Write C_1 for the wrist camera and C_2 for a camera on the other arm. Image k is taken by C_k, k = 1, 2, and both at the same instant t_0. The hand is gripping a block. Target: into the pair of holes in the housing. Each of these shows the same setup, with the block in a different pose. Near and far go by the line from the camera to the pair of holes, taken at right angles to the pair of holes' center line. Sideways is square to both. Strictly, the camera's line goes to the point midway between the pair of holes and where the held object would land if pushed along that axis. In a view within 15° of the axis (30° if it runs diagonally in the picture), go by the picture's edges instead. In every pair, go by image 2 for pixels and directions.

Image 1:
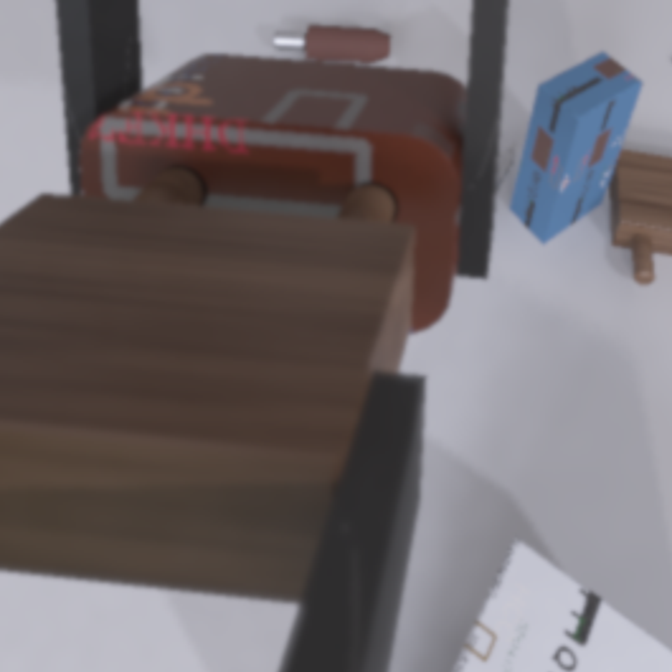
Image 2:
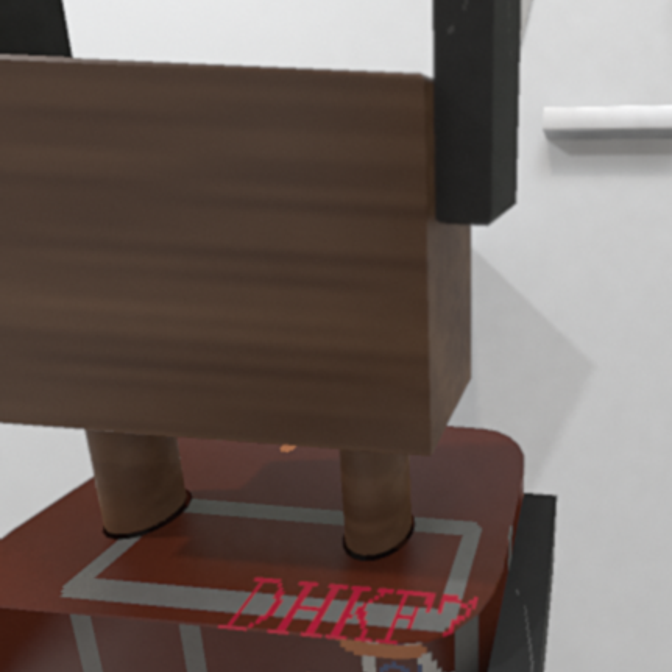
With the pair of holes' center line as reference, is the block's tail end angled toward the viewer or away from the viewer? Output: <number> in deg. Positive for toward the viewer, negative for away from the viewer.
0

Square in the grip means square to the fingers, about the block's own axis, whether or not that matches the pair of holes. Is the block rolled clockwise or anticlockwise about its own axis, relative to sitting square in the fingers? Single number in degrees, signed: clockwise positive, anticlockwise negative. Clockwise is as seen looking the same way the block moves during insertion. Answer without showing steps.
0

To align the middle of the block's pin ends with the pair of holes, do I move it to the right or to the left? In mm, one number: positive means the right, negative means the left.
0.1
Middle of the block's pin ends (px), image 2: [262, 522]

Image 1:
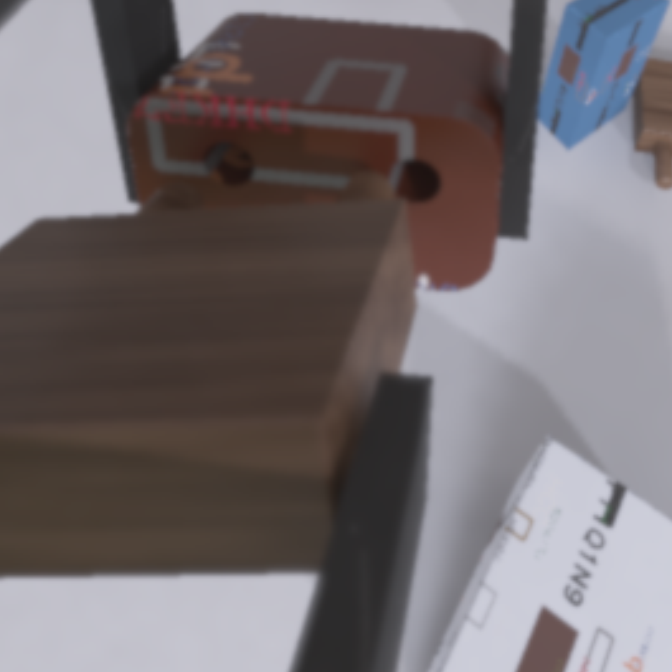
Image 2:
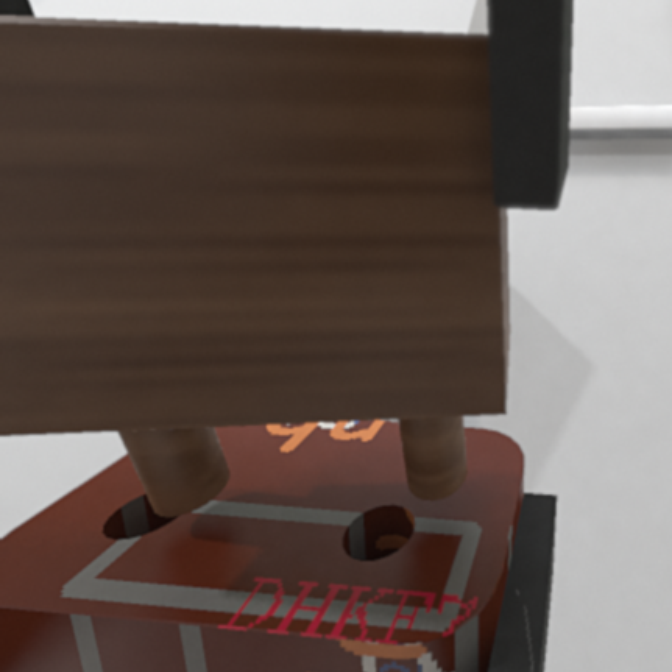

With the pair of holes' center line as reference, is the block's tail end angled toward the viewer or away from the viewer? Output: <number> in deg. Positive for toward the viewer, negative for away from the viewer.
8

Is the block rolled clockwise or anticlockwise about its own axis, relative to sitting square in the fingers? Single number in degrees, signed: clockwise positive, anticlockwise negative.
-9

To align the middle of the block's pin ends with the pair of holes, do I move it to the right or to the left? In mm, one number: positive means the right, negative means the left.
-5.8
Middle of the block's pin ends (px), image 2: [319, 484]

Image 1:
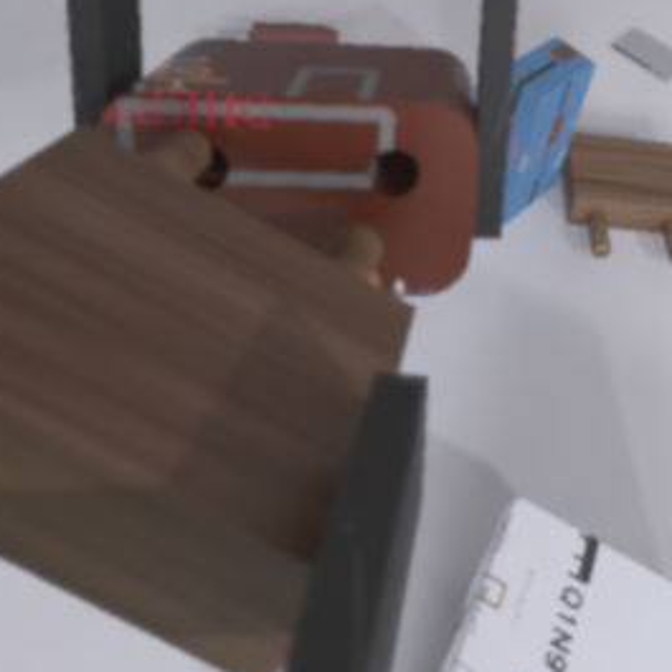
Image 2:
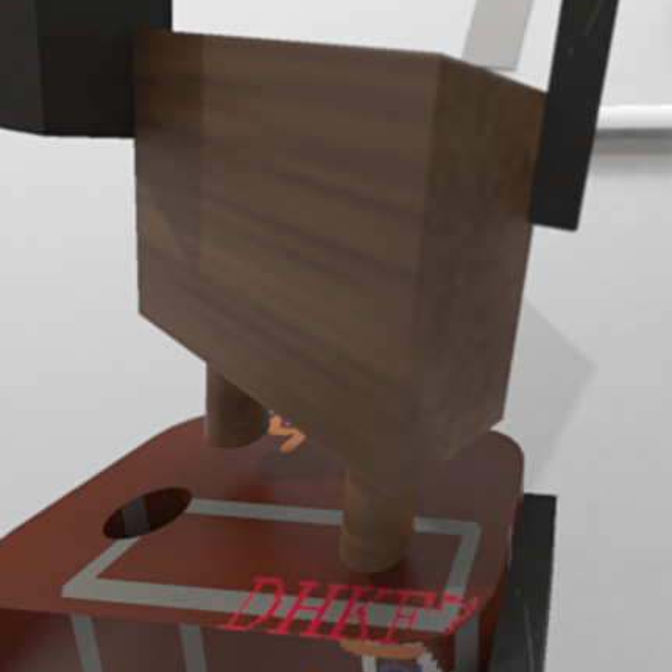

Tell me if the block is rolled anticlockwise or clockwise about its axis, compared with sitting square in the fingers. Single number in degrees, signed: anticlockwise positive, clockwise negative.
-26

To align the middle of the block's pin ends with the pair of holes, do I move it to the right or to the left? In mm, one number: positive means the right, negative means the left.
-3.9
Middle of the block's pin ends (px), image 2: [299, 484]

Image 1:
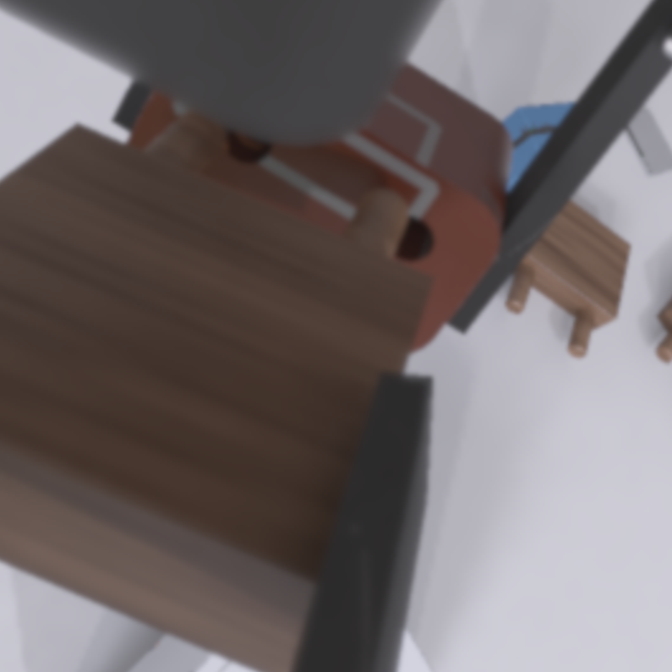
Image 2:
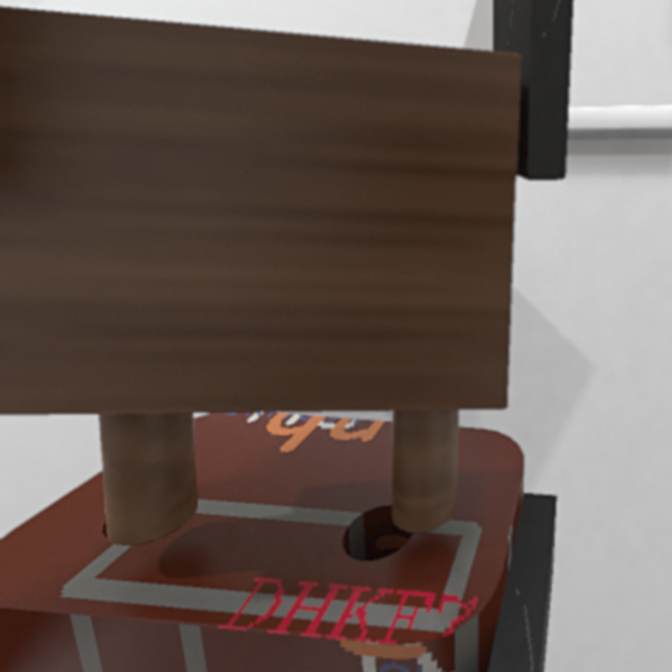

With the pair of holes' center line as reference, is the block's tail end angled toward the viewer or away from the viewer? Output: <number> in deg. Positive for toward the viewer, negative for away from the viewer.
-4

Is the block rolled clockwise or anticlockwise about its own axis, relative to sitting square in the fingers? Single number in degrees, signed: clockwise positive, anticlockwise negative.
19

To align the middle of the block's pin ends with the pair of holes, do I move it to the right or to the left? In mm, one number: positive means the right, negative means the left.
-2.9
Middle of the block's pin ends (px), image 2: [295, 518]

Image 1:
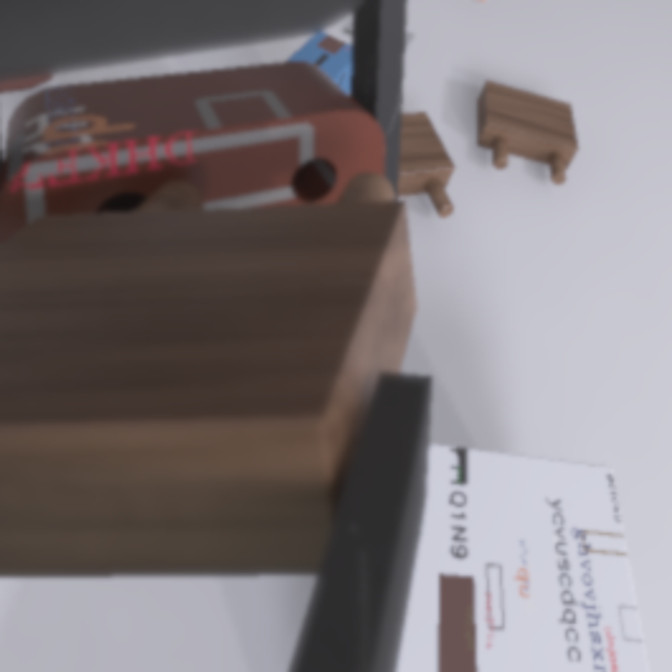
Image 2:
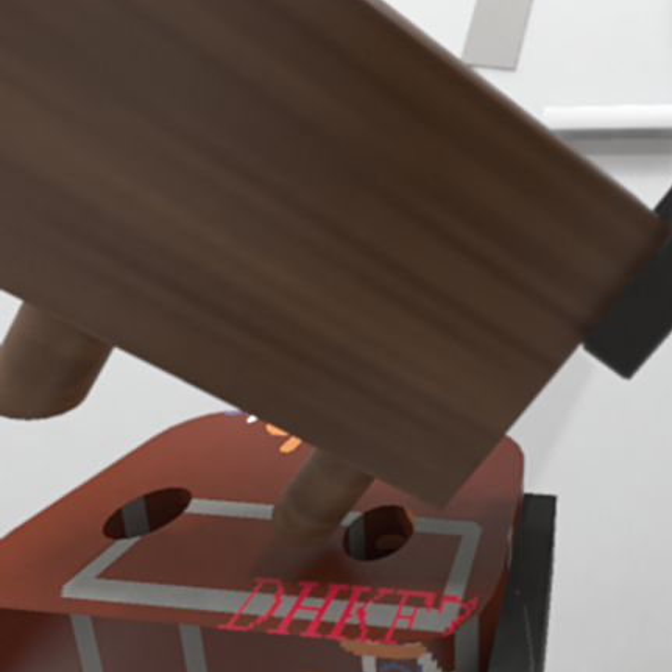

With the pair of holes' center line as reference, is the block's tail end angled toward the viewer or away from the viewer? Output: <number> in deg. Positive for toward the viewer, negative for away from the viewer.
25

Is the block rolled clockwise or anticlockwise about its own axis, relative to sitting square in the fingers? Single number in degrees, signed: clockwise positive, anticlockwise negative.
-8

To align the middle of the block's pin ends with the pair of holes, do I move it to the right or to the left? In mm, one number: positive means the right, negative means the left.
6.4
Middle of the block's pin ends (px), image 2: [178, 460]
